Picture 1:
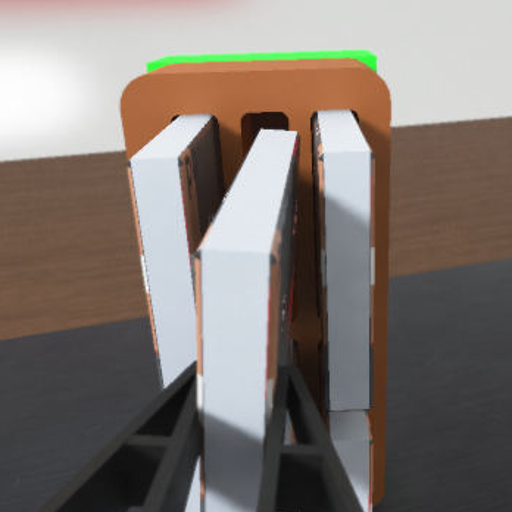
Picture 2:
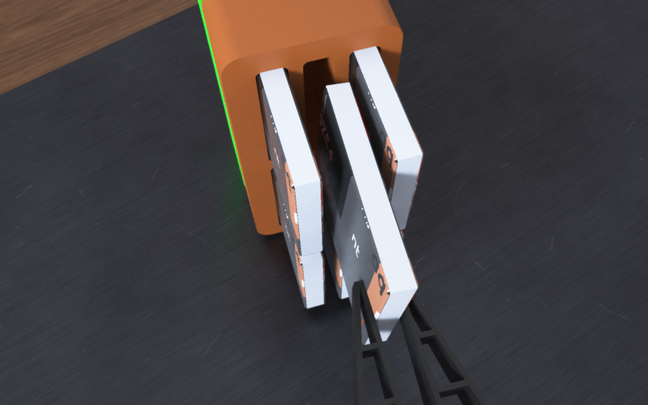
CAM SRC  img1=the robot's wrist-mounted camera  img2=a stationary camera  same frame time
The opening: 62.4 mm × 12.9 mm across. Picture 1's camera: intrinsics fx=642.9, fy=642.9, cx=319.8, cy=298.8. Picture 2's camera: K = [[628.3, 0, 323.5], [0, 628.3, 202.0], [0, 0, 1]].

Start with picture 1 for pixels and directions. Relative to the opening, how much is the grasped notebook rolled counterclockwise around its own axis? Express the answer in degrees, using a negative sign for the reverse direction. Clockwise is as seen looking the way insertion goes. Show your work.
Across its leading end, its midline runs from (257, 242) to (292, 244)
Matched to the opening, that would run from (257, 243) to (292, 242)
So it's rolled about 5° clockwise
=> -5
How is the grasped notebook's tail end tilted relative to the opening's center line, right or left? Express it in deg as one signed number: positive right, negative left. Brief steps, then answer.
Leading end at (275, 243)
50 mm back along its center line: (256, 329)
If it were straight, that would be at (265, 325)
The difference has a component of 8.7 px left
At about 5.0 px/mm, that's 8.7 / 5.0 = 1.7 mm
Its tail end leans asin(1.7 / 50) = 2° that way, so its leading end points right
=> -2
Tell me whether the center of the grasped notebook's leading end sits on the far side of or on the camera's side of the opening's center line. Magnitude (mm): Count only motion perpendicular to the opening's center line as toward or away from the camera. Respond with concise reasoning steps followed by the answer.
Picture 1: leading end at (275, 243), opening at (271, 224)
Picture 2: leading end at (330, 130), opening at (320, 108)
Let g be the gap along the axis, d the offset away from picture 1's camera, and s the offset to the right in picture 1
s ≈ 1.7 mm
In picture 1 it looks 4.8 mm out along the axis: 0.31 g + 0.95 d - 0.01 s = 4.8
In picture 2 it looks 9.8 mm out along the axis: 0.82 g + 0.54 d + 0.21 s = 9.8
Solving: g = 10.4 mm, d = 1.7 mm
=> 1.7 mm to the far side
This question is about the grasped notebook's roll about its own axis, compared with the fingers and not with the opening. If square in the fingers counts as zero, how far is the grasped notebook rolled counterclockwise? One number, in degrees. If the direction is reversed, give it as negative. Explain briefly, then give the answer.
Across its leading end, its midline runs from (257, 242) to (292, 244)
Square in the fingers, that would run from (257, 242) to (292, 244)
So it's rolled about 0°
=> 0
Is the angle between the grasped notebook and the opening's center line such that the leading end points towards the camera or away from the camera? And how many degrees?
1° towards
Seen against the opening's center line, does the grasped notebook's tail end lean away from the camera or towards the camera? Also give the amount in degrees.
1° away
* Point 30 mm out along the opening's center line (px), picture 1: (265, 262)
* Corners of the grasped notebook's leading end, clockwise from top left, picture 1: (260, 130), (297, 133), (287, 340), (255, 338)
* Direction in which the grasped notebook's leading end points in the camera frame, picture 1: [0.01, -0.43, 0.90]
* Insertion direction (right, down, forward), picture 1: [-0.03, -0.41, 0.91]
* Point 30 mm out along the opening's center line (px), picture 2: (340, 166)
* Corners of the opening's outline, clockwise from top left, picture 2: (302, 63), (335, 55), (334, 145), (307, 152)
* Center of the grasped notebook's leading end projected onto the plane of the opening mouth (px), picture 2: (323, 110)
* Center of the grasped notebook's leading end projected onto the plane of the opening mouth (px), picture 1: (276, 231)
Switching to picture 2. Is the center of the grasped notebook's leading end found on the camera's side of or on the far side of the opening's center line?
Far side
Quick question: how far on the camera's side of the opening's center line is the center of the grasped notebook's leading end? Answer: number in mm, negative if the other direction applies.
-2.2
